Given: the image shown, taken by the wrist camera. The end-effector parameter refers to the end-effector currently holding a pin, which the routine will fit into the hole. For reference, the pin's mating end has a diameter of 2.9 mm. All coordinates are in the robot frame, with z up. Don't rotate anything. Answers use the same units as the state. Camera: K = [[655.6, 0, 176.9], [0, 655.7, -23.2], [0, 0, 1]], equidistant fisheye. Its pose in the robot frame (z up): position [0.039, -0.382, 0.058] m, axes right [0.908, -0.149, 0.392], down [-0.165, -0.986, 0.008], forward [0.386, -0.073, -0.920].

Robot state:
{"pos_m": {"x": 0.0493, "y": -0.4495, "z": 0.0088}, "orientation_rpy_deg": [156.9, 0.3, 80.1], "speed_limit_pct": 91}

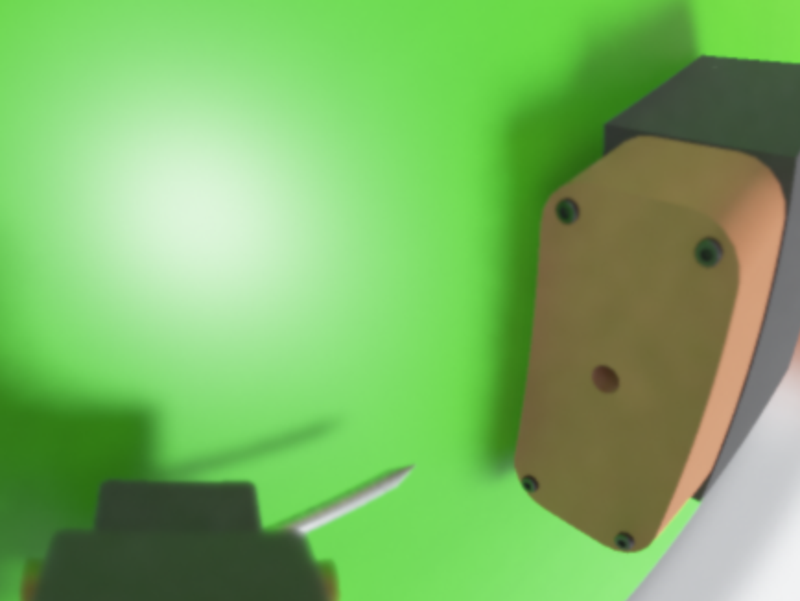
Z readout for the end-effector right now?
0.0088

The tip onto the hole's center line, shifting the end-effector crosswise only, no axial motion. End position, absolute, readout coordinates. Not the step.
{"x": 0.0493, "y": -0.4541, "z": 0.0157}

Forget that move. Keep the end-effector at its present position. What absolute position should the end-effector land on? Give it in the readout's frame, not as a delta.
{"x": 0.0493, "y": -0.4495, "z": 0.0088}
